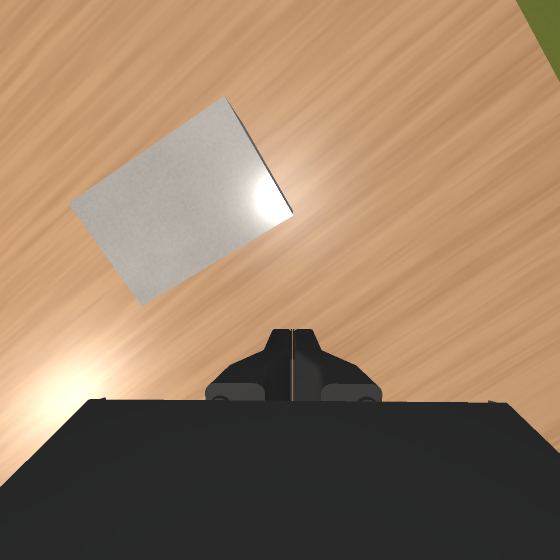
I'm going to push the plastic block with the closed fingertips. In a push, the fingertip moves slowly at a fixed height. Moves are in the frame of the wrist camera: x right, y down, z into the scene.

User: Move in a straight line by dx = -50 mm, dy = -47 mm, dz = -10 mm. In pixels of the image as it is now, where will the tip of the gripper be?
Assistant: (148, 228)

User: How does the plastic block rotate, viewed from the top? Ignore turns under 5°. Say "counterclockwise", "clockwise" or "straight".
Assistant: clockwise

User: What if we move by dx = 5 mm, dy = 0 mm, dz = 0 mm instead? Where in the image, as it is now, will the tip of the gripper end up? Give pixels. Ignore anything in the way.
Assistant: (304, 357)
